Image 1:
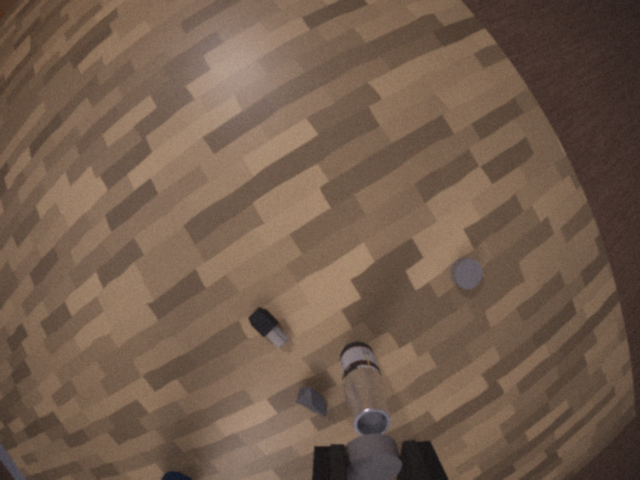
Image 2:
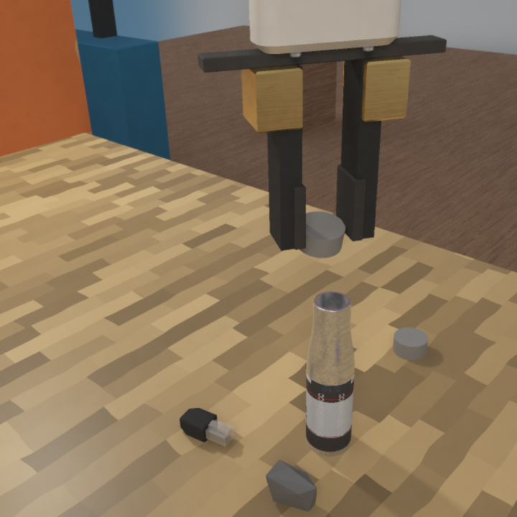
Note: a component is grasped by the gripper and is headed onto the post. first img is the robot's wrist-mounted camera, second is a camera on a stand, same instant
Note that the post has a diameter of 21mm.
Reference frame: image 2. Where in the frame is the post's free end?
[332, 300]

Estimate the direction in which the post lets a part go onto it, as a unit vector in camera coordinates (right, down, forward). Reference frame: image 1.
[0.02, -0.04, 1.00]

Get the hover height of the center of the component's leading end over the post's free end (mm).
32.8 mm

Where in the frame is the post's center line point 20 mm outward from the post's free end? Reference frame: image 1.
[377, 445]

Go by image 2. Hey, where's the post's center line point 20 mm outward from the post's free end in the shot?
[333, 269]

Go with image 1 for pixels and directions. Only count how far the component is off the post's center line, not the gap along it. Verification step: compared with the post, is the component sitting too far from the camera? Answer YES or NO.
NO

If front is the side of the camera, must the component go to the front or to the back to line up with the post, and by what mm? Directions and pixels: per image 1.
To the back, 8.7 mm.

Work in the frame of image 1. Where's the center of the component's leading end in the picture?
[369, 450]

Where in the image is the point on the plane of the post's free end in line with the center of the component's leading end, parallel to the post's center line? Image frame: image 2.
[317, 295]

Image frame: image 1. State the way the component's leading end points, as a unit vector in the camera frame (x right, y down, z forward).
[-0.03, -0.26, 0.97]

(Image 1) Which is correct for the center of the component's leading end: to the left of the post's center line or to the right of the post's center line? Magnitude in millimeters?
Left, 4.1 mm

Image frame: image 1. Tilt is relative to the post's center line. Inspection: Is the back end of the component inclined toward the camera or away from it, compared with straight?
The back end is inclined 13.2° away from the camera.

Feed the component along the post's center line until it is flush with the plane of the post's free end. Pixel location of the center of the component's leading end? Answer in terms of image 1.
[362, 413]

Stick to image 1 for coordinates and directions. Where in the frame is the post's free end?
[372, 424]

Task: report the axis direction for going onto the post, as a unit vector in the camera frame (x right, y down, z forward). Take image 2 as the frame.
[0.03, 0.88, 0.47]

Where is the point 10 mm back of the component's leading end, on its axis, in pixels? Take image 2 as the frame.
[321, 228]

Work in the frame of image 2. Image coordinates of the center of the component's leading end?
[318, 243]

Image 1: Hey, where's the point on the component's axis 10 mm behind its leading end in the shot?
[372, 466]

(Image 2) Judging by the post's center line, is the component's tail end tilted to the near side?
Yes

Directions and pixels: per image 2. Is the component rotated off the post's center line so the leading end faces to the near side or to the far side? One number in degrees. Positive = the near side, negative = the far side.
-11.0

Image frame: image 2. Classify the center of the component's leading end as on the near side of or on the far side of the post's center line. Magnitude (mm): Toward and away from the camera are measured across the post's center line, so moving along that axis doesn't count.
Far side, 5.1 mm

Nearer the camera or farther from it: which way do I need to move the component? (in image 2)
Nearer the camera.
